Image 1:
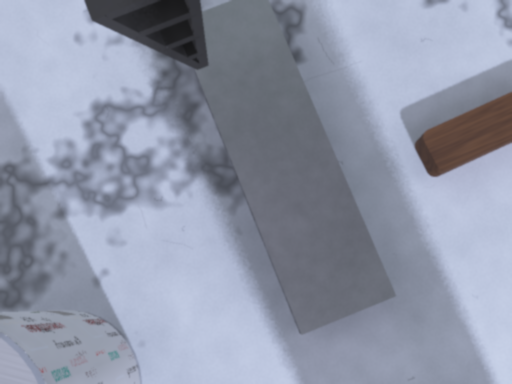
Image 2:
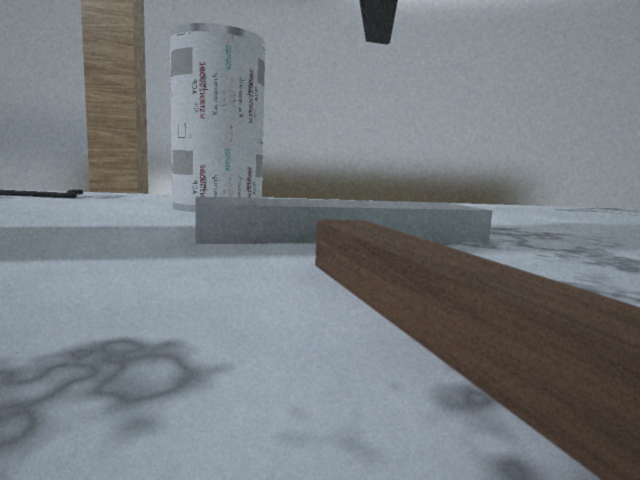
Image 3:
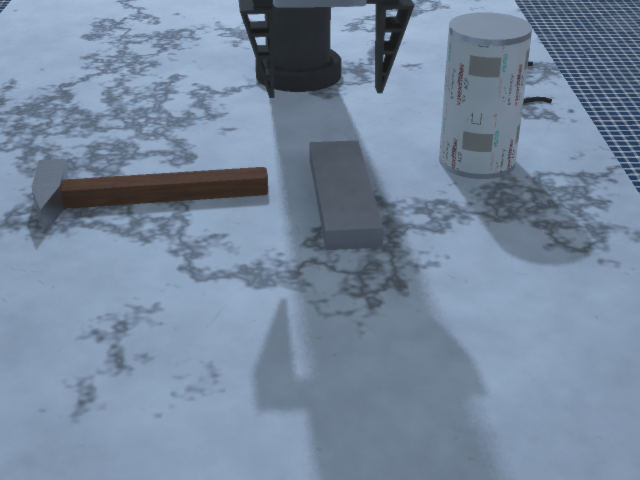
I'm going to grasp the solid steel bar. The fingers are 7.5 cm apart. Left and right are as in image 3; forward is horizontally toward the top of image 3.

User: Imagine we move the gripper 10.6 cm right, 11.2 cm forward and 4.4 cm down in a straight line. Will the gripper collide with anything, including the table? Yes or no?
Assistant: Yes
